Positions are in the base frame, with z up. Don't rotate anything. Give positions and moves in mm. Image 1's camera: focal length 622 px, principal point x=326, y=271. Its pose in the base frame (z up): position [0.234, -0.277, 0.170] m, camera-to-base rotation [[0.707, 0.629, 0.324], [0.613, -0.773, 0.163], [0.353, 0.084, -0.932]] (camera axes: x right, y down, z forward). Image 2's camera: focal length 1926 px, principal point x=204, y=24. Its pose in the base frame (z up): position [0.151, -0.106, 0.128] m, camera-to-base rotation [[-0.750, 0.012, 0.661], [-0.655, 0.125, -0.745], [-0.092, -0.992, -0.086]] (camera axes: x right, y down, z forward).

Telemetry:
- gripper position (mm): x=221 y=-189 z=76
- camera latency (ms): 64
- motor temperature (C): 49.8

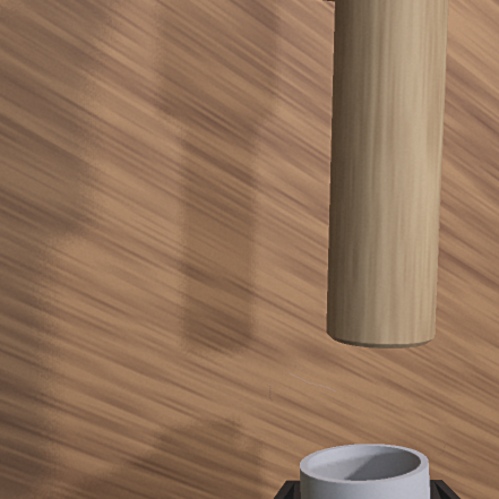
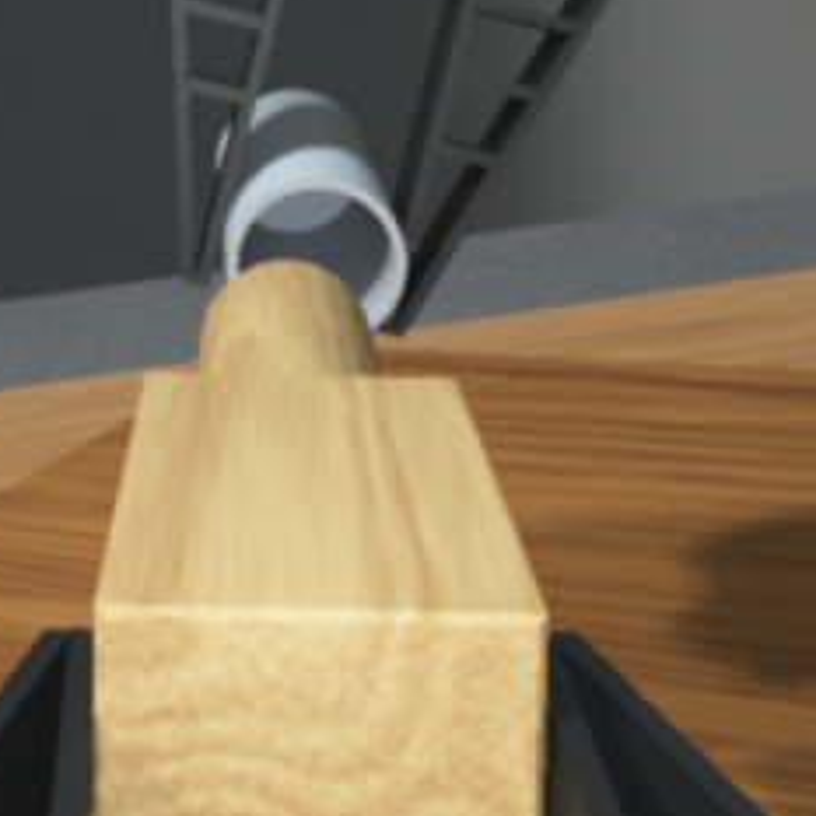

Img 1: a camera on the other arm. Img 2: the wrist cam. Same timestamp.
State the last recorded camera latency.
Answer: 64 ms
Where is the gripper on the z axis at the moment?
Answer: 76 mm
